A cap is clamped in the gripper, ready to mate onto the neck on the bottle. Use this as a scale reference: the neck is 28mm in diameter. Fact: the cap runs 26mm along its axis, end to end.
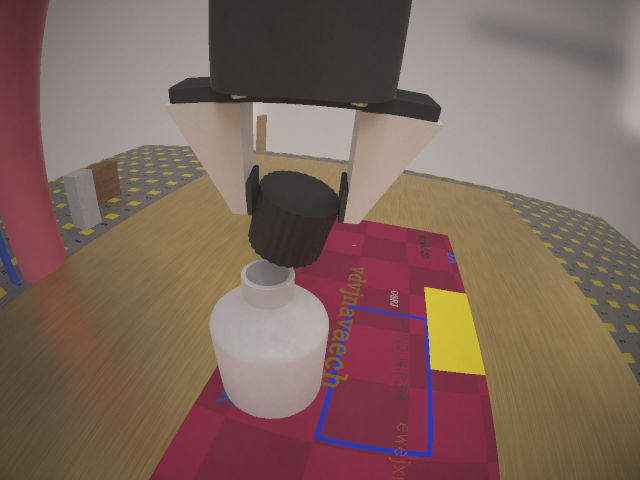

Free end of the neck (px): [267, 272]
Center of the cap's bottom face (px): [285, 240]
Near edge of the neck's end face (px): [267, 288]
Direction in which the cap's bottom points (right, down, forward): [-0.31, 0.74, 0.60]
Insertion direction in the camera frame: [-0.08, 0.88, 0.48]

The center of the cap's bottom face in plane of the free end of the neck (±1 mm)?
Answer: No
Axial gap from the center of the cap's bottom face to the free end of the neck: 24 mm
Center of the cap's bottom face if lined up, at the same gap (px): [267, 230]
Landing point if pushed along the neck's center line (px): [284, 284]

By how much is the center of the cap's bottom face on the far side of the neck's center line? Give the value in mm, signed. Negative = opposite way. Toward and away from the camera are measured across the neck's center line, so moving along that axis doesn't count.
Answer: -10

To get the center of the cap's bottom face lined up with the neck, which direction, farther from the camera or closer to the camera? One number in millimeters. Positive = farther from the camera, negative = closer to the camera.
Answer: +10

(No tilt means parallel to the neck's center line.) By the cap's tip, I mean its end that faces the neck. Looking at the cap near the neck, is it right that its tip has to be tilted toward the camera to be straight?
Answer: Yes

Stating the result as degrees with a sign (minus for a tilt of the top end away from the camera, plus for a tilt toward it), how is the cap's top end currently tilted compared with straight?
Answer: +12°

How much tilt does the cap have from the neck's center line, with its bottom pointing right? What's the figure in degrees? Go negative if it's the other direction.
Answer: -12

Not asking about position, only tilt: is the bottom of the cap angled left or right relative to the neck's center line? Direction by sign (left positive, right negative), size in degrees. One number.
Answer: +12
